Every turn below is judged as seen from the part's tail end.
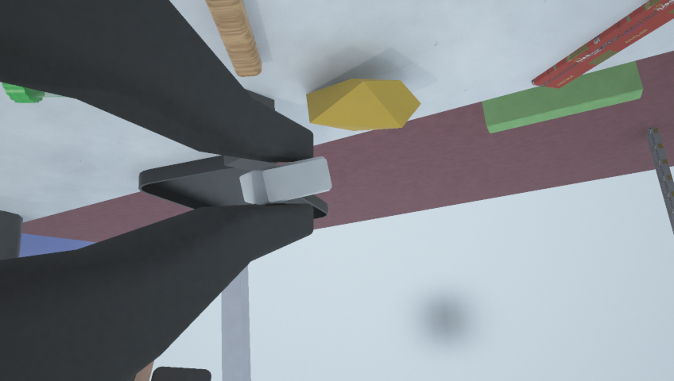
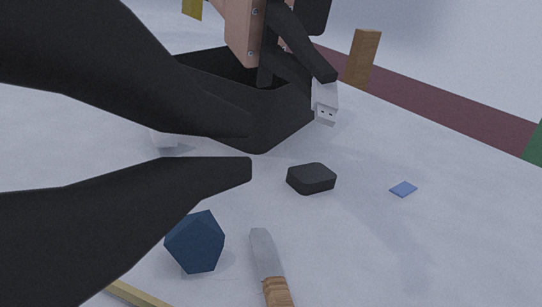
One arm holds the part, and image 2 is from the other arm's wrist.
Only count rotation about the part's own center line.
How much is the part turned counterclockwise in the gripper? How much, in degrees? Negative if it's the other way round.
12
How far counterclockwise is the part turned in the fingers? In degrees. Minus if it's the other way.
12
